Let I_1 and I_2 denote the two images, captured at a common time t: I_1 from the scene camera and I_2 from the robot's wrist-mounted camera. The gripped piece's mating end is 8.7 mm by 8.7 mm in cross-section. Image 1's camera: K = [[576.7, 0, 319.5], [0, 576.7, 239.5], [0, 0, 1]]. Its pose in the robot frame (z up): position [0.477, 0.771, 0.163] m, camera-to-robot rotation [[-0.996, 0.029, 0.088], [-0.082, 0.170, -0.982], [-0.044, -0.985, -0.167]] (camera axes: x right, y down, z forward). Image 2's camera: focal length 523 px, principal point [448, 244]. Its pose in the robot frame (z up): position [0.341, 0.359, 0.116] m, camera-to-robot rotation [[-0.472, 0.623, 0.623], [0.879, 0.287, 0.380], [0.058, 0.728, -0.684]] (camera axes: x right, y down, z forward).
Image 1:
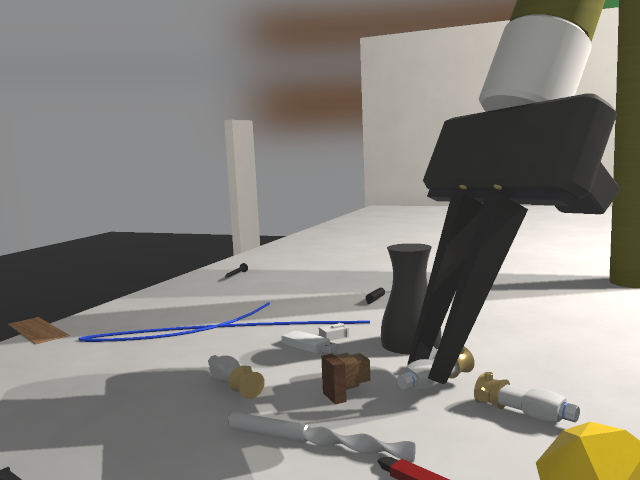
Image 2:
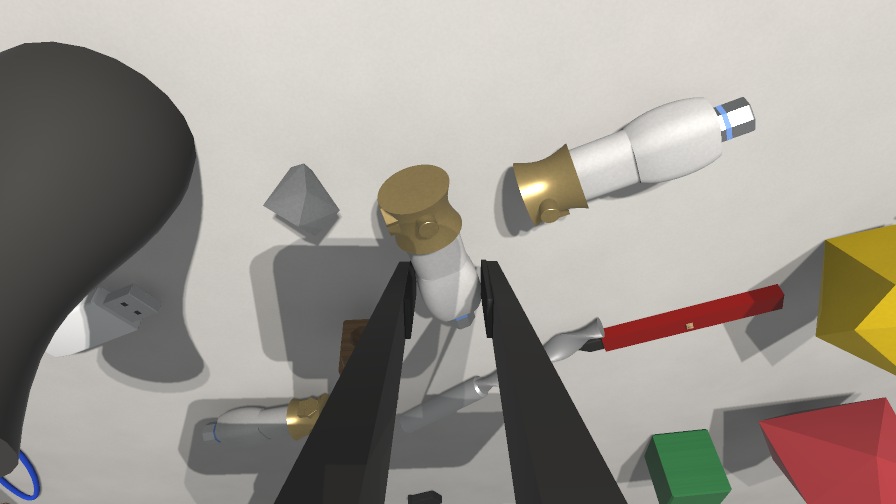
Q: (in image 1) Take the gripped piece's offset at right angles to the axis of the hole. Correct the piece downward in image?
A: No
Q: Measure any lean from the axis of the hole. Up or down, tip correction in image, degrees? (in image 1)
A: Up 5°
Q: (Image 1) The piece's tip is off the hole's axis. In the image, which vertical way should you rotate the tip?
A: Up
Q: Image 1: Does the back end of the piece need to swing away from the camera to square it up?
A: No
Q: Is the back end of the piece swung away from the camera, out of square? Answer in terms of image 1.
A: Yes
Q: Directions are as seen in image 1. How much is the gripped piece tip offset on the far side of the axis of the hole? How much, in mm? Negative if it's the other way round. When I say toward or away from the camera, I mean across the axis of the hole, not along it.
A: -30
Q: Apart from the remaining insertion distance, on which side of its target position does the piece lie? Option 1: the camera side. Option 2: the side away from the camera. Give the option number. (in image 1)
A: 1
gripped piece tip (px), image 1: [402, 382]
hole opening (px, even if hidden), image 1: [364, 366]
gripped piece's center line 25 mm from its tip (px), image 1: [430, 371]
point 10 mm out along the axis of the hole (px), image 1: [378, 363]
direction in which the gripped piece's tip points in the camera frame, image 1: [-0.80, 0.13, -0.59]
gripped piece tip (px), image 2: [461, 317]
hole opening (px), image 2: [363, 337]
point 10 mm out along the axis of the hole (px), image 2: [359, 320]
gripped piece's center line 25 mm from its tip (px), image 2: [443, 270]
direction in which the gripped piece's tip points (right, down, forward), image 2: [0.23, 0.66, 0.71]
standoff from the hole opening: 8 mm
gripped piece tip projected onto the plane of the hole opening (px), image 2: [461, 331]
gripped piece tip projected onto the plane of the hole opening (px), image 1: [390, 385]
